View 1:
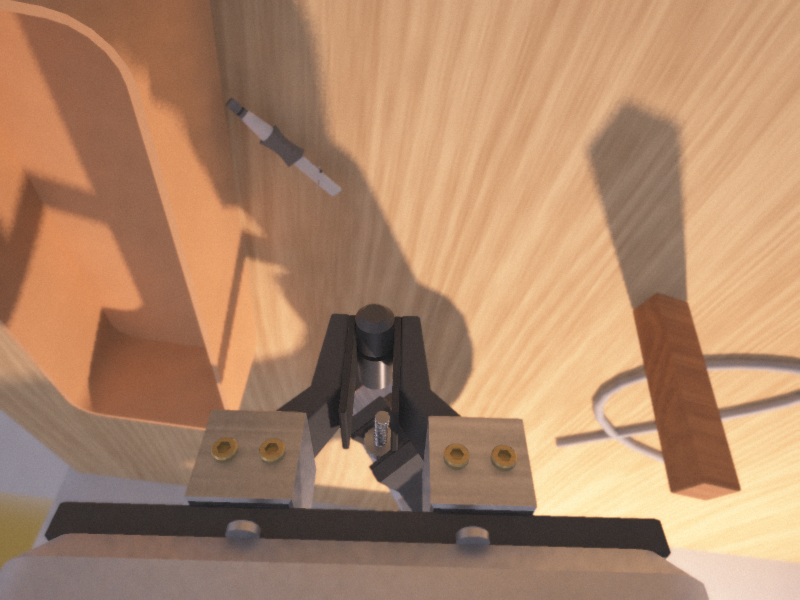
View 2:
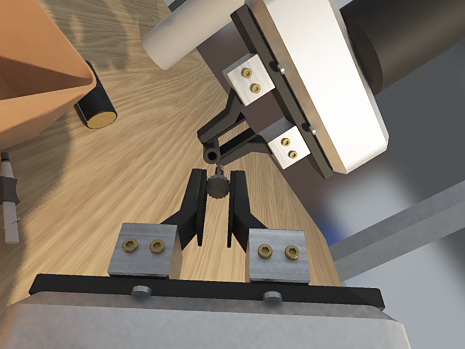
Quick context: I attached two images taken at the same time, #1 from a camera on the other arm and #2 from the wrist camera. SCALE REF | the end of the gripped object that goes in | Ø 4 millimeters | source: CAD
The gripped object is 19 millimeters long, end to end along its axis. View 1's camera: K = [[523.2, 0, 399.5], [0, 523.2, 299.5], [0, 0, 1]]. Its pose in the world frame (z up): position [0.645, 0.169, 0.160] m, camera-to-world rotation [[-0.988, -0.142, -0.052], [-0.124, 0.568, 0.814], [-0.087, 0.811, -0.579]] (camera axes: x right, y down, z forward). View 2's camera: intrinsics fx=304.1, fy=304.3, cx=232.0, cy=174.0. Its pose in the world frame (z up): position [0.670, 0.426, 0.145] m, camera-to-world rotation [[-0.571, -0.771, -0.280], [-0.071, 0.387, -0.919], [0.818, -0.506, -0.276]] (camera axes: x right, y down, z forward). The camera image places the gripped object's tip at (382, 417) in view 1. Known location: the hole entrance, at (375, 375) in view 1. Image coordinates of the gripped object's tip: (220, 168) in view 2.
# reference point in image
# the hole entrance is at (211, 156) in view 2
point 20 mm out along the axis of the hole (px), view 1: (376, 416)
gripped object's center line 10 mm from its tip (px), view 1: (380, 432)
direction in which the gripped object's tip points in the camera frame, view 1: [0.07, -0.60, -0.80]
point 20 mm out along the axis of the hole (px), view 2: (212, 173)
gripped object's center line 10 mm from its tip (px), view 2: (218, 178)
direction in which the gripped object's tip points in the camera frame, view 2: [0.01, -0.42, 0.91]
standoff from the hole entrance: 15.5 mm
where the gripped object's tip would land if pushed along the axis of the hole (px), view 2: (218, 156)
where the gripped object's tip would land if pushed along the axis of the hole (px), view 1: (382, 385)
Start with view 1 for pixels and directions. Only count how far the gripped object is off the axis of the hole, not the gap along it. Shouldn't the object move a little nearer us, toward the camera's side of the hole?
No
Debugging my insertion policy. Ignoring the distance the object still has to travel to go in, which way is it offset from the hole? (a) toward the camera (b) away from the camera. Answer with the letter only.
a
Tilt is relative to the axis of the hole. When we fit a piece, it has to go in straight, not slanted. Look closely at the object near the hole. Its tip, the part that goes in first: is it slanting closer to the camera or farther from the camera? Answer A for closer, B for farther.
A
